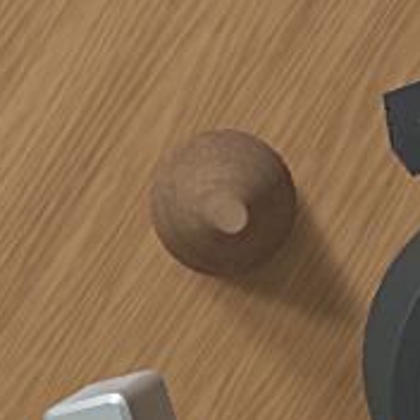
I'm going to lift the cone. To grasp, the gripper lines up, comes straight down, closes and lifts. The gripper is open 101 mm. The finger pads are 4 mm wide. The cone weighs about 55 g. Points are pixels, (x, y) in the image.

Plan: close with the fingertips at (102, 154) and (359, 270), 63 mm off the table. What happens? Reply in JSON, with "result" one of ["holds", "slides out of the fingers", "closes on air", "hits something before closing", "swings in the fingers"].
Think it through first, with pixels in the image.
Way in: clear.
The fingers overlap it by 20 mm from their tips.
Width at the pads: 22 mm
Once gripped, the pads press on it about 15° from head-on.
Weight: about 55 g
Center of mass: (225, 206), 1 mm horizontally from the middle of where it's gripped
The pads can hold that.
Answer: {"result": "holds"}
